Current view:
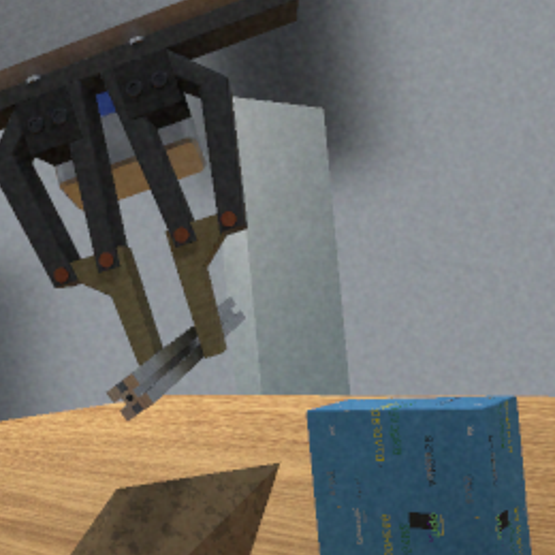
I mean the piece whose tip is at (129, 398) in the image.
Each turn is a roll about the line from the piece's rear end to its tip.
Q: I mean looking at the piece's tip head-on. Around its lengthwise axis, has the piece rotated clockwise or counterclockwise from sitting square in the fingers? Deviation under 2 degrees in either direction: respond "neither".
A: Counterclockwise
